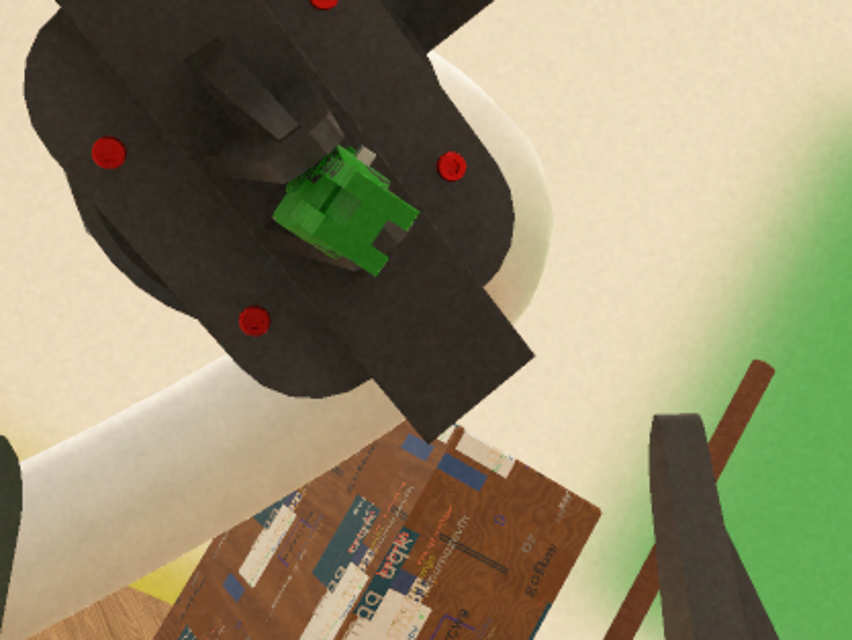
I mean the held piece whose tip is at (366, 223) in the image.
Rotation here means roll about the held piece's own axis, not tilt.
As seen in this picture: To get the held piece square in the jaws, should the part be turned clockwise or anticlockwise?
clockwise
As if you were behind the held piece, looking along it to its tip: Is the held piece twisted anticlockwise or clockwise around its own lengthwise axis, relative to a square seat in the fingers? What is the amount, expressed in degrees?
clockwise, 18°
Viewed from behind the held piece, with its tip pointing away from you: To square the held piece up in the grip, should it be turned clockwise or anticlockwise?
anticlockwise
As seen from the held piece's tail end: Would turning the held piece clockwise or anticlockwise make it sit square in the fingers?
anticlockwise
